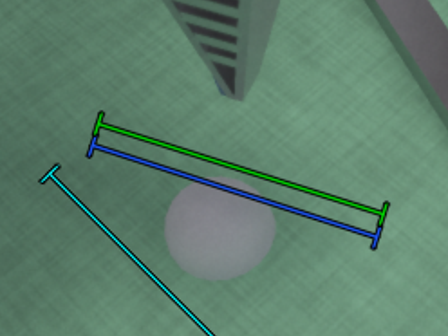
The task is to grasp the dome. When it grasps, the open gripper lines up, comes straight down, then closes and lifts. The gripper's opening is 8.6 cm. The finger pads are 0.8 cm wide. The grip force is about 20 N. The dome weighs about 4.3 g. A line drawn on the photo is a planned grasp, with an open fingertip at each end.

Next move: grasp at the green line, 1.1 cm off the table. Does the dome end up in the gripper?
No
